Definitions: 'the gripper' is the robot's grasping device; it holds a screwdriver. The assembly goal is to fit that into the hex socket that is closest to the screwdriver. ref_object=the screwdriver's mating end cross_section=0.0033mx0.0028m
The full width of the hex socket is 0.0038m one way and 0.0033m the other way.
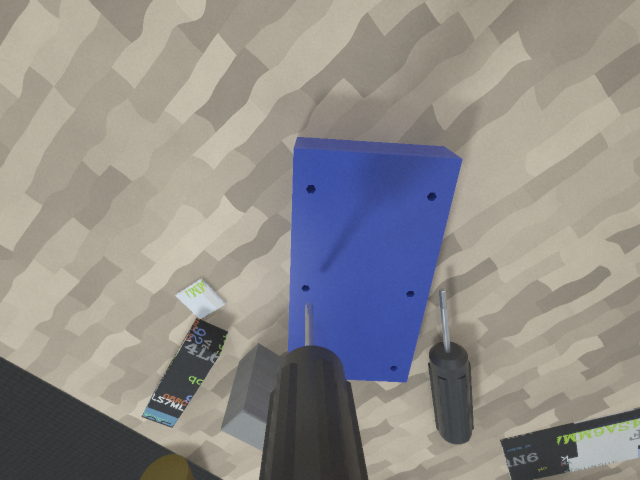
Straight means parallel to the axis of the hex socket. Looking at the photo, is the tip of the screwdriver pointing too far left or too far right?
It's pointing too far left.

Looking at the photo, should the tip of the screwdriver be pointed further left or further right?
It should be pointed further right.

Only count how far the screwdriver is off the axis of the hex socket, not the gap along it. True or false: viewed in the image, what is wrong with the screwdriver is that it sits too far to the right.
True

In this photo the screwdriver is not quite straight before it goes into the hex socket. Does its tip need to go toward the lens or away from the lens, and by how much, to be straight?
Toward the lens, 11°

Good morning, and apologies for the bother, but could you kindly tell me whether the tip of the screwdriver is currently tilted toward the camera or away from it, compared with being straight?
Away
